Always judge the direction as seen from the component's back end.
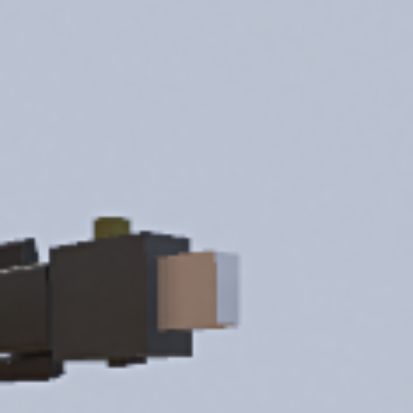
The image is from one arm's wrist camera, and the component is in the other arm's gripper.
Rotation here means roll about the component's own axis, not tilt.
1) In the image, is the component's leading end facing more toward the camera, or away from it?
toward

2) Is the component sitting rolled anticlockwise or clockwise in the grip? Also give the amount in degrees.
anticlockwise, 17.7°
